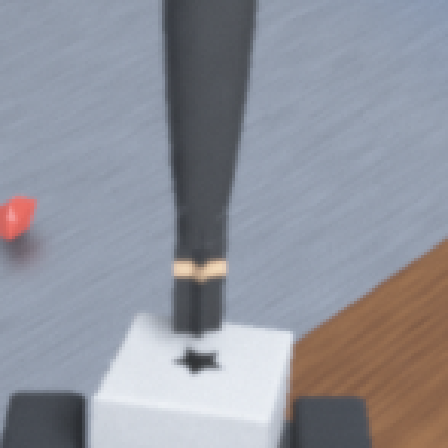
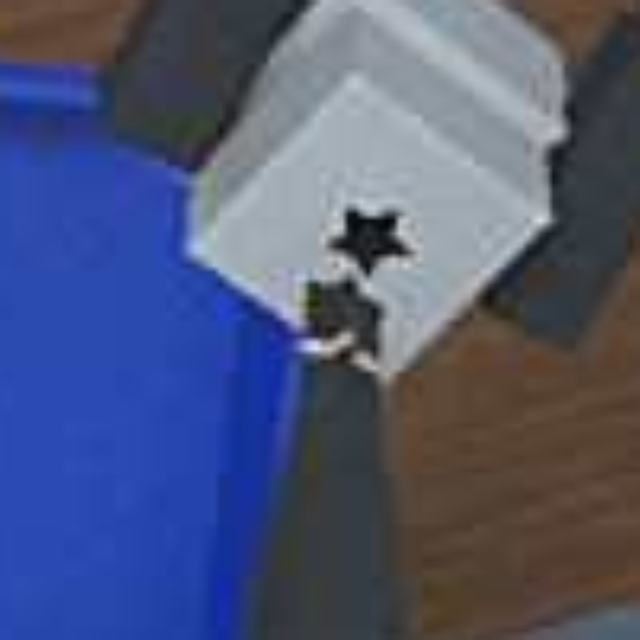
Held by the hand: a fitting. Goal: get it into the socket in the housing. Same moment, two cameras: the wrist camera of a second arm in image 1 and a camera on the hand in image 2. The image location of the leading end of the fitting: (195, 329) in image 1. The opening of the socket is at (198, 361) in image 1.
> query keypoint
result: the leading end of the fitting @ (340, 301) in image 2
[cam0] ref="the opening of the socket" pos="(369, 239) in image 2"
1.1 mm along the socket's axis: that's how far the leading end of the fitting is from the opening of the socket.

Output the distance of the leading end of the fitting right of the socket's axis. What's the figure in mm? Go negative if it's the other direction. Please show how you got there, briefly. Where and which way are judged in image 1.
Tip at (195, 329), socket at (198, 361)
Gap along the axis ≈ 1.1 mm
Pushed straight in, it lands at (195, 338)
Its miss has a component of 4.8 px left
Scale that way ≈ 9.48 px/mm
Offset = 4.8 / 9.48 = 0.5 mm
Final answer: -0.5
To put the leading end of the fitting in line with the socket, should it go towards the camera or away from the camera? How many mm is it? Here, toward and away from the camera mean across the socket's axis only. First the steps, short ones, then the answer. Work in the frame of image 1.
Image 1: tip at (195, 329), socket at (198, 361)
Image 2: tip at (340, 301), socket at (369, 239)
Let g be the gap along the axis, d the offset away from image 1's camera, and s the offset to the right in image 1
s ≈ -0.5 mm
In image 1 it looks 3.3 mm out along the axis: 0.86 g + 0.5 d = 3.3
In image 2 it looks -2.0 mm across the axis (right is positive): -0.52 d - 0.86 s = -2.0
Solving: g = 1.1 mm, d = 4.7 mm
Final answer: Towards, 4.7 mm
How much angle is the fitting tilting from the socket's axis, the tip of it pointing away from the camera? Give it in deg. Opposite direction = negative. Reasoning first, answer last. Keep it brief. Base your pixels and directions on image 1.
If it were straight, the fitting would be seen about 61° from end-on
It's seen about 66° from end-on
Its rear end leans 66 - 61 = 5° away from the camera, so its tip points towards the camera
Final answer: -5
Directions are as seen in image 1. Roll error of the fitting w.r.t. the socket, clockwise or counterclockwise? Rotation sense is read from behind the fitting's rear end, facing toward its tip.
Counterclockwise
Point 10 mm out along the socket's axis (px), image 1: (204, 274)
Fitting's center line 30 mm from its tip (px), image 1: (206, 54)
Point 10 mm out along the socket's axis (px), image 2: (370, 316)
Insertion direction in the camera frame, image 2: [-0.07, -0.53, 0.84]
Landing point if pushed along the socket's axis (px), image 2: (340, 293)
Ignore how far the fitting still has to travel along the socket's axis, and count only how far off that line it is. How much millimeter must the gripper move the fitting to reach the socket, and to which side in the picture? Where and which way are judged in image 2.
2.0 mm to the right
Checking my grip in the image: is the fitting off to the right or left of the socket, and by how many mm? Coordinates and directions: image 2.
Left, 2.0 mm
